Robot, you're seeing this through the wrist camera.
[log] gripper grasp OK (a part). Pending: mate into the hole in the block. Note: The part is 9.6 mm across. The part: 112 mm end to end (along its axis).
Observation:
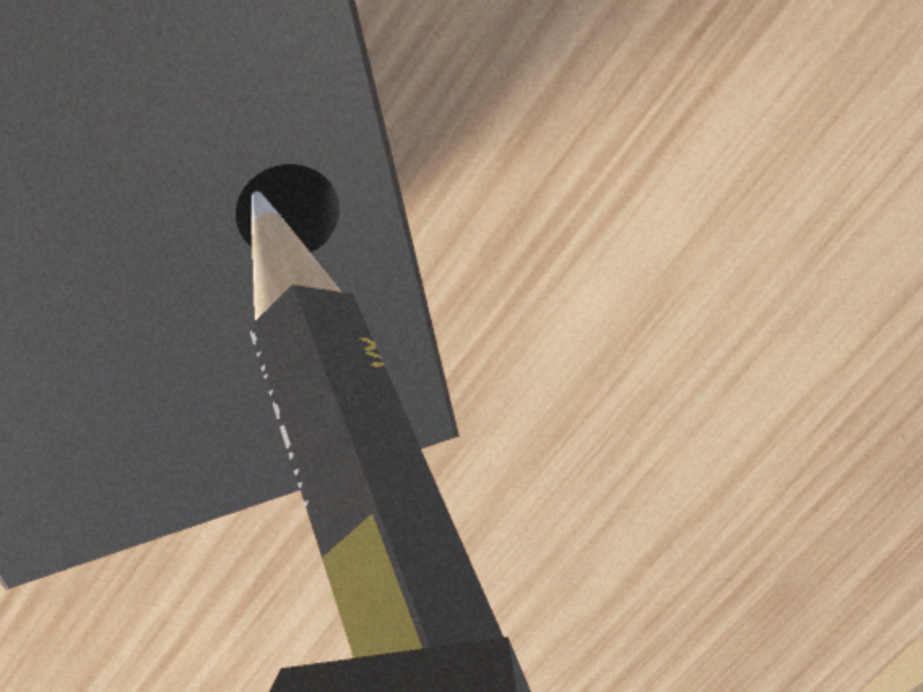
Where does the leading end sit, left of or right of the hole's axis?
Left
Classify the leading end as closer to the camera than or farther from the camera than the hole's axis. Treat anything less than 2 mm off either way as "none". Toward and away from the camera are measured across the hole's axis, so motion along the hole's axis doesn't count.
Closer
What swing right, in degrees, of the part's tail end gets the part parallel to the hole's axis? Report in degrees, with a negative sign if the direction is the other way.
0
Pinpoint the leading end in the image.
[257, 196]
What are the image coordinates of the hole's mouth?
[288, 212]
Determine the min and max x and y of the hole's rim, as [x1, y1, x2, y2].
[235, 164, 339, 259]
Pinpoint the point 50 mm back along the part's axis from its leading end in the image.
[397, 569]
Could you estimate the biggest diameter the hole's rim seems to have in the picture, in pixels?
105 px
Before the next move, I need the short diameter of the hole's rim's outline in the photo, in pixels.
94 px
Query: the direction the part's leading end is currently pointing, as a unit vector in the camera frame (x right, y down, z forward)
[-0.32, -0.64, 0.70]
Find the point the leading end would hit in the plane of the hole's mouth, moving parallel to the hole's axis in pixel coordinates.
[241, 154]
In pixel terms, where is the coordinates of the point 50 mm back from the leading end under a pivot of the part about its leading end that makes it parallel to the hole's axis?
[397, 569]
